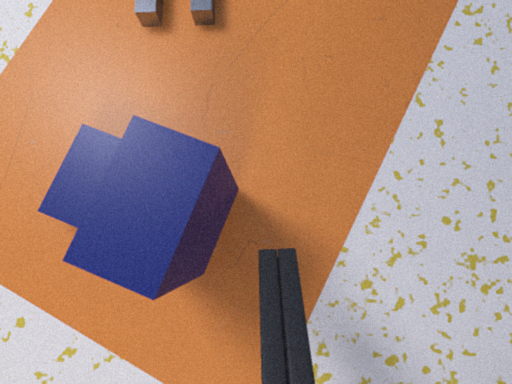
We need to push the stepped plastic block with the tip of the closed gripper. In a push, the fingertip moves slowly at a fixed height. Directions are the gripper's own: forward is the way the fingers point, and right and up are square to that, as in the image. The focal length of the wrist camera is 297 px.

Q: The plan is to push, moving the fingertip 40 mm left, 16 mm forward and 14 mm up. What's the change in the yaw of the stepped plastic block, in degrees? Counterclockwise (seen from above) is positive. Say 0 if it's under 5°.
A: 0

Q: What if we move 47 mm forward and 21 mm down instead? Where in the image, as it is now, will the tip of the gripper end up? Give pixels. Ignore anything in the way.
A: (270, 214)

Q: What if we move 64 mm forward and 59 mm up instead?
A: (265, 33)

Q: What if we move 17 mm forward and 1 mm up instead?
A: (274, 228)
